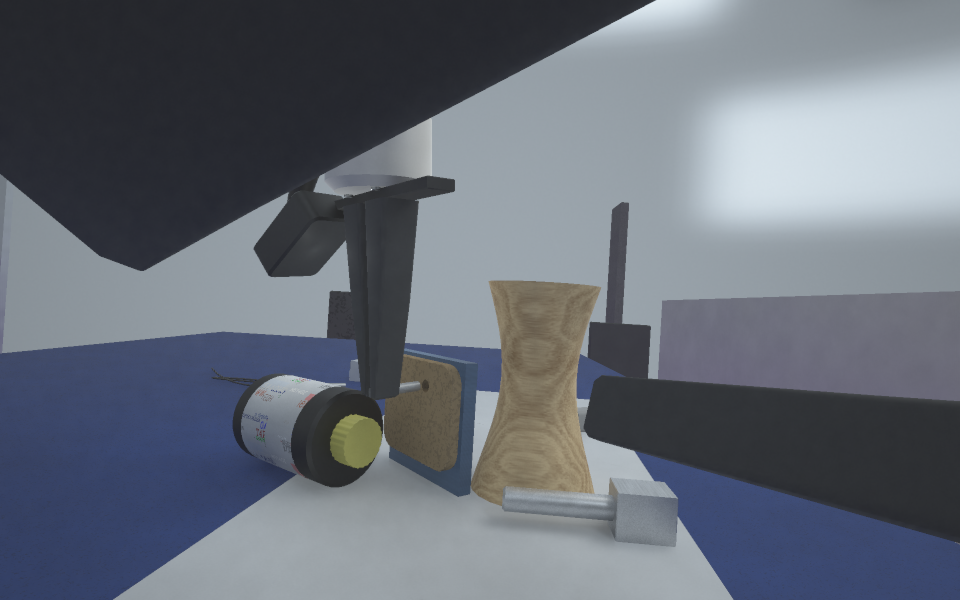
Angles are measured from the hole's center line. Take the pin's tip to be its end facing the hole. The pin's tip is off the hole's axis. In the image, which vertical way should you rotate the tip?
Down

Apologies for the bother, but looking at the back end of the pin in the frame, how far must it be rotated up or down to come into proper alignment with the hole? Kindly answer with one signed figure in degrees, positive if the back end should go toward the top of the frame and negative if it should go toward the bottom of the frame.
+5°

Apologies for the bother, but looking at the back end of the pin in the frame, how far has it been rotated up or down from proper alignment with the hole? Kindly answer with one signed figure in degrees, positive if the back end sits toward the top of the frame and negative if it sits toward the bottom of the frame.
-5°

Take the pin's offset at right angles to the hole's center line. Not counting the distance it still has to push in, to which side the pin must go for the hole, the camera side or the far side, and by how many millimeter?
To the far side, 3.5 mm.

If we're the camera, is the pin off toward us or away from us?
toward us

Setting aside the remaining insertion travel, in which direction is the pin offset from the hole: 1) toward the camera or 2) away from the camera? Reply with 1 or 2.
1
